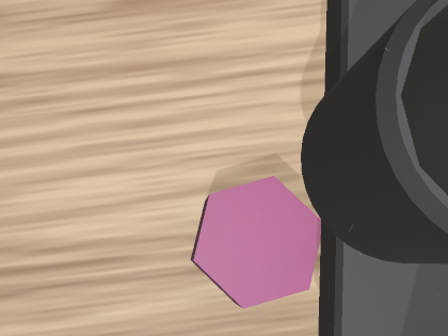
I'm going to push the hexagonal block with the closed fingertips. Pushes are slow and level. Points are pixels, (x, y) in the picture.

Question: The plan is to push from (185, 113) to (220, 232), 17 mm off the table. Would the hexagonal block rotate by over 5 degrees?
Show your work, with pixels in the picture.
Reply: In the picture, it goes mostly down.
The center of mass is at (253, 242).
The push's line passes left of the center of mass.
Pushing down, left of the center of mass, turns it counterclockwise.
Answer: Yes
